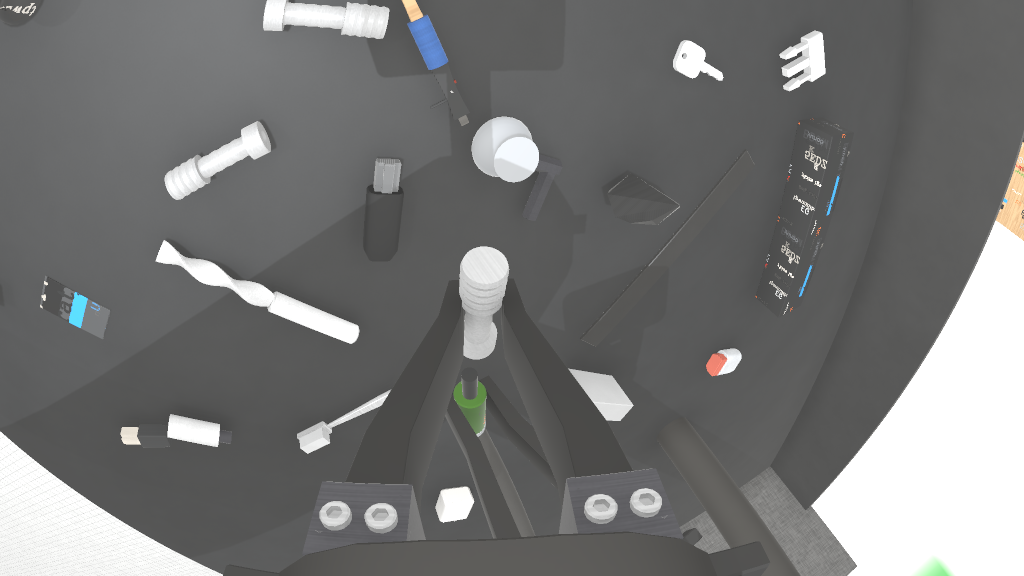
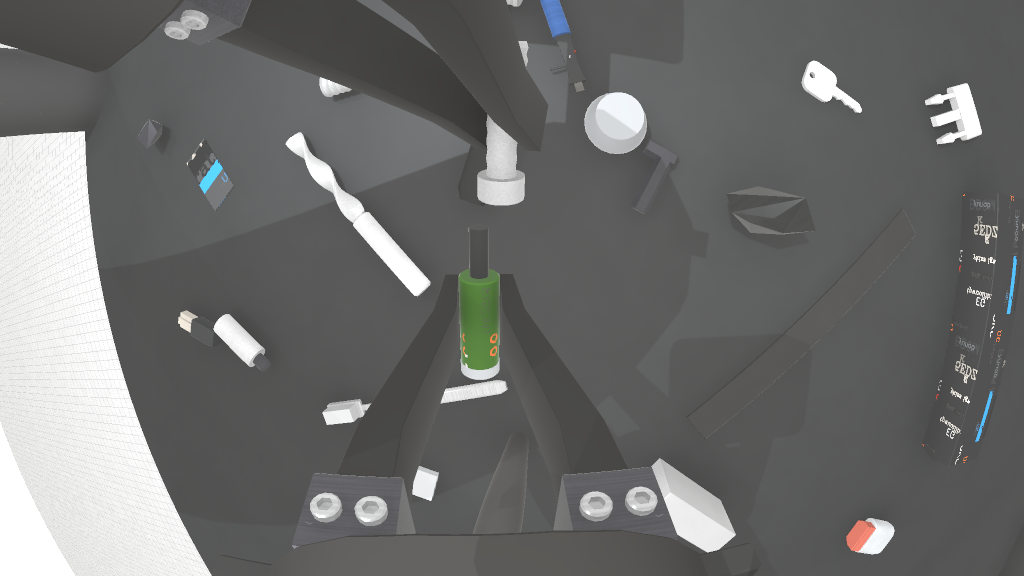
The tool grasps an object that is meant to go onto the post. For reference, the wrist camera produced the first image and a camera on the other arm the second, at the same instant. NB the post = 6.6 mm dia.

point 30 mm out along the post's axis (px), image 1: (468, 333)
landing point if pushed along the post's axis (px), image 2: (500, 220)
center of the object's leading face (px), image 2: (500, 197)
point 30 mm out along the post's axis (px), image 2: (479, 134)
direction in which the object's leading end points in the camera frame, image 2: [-0.02, 0.85, 0.52]
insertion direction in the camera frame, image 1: [-0.07, 0.62, 0.78]
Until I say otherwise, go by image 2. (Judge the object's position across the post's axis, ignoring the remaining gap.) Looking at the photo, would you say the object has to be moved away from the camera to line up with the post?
No
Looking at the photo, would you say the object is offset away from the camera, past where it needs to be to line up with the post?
Yes
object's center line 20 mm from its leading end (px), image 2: (501, 139)
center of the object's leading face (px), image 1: (475, 341)
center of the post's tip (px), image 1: (469, 374)
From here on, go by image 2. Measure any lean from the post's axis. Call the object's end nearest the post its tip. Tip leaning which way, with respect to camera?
Away from the camera.
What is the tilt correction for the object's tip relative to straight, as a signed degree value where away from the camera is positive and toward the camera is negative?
-6°
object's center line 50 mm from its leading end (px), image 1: (484, 268)
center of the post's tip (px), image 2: (478, 227)
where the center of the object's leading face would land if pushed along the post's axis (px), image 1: (475, 352)
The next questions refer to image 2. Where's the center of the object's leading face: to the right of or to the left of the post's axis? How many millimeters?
right, 7.2 mm
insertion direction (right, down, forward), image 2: [-0.02, 0.90, 0.43]
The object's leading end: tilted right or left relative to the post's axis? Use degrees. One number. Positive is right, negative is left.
0
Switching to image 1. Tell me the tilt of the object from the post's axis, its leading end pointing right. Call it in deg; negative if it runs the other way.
-3
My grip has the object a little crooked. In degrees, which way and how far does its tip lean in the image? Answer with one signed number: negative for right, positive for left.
3°
